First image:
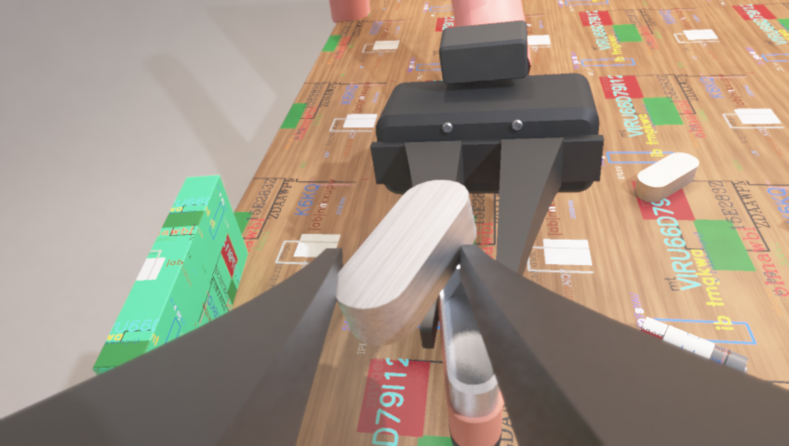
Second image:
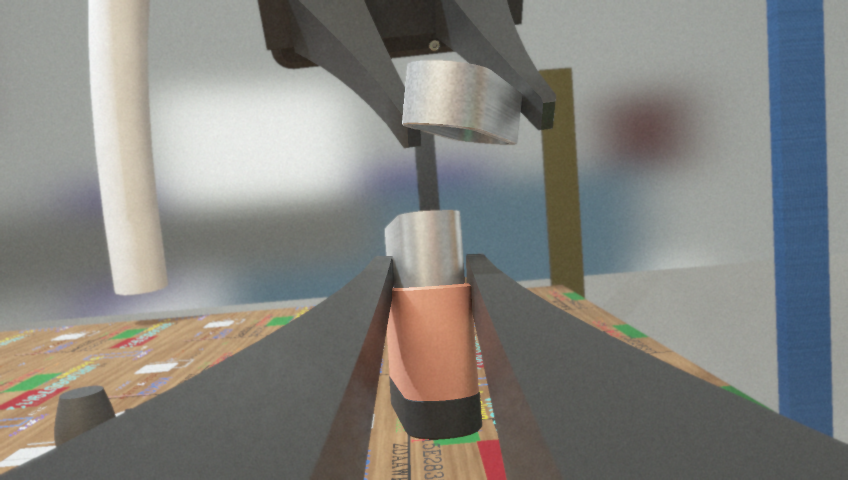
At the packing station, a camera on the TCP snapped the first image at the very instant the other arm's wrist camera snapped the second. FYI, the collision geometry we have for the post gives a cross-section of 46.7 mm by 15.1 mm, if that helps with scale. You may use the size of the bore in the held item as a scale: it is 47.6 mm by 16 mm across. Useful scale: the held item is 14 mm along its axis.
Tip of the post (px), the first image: (467, 321)
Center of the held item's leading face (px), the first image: (416, 274)
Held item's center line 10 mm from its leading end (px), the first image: (408, 248)
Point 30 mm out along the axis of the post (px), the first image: (465, 263)
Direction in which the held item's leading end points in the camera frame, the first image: [0.26, 0.76, 0.59]
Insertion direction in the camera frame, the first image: [0.12, 0.65, 0.75]
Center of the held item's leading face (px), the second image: (464, 135)
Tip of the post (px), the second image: (418, 221)
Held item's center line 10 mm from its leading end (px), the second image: (468, 98)
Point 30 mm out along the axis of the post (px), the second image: (410, 111)
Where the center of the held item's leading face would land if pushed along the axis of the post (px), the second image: (470, 217)
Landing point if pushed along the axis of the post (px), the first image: (422, 314)
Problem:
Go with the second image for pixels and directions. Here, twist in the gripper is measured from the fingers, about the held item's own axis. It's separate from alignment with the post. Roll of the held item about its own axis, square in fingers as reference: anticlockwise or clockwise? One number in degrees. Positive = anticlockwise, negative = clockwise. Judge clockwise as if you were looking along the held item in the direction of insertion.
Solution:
-32.2
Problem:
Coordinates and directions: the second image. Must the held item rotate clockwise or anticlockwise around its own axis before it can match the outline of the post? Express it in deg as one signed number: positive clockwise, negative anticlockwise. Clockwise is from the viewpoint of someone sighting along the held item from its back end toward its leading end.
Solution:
-30.8
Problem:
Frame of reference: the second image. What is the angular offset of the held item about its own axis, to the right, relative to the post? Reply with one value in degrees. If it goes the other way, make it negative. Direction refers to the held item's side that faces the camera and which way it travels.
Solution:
-30.8
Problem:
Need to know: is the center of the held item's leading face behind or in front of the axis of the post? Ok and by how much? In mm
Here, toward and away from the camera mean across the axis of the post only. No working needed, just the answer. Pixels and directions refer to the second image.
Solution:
In front, 0.9 mm
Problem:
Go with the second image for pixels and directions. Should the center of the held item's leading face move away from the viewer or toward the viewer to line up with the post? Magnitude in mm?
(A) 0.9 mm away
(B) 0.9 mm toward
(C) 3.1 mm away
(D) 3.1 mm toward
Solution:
A
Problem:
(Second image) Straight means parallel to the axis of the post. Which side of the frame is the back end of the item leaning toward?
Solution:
Right
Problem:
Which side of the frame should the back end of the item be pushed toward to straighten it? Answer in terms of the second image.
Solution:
Left
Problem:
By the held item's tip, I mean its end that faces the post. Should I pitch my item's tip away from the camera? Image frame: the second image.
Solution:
No.
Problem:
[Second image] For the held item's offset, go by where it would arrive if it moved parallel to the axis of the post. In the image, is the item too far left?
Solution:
No
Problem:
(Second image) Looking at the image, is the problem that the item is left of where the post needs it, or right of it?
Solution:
It's right of it.
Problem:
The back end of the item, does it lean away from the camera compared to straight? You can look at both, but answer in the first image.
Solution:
Yes
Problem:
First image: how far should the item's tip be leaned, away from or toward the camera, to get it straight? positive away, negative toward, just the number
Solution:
+11.4°
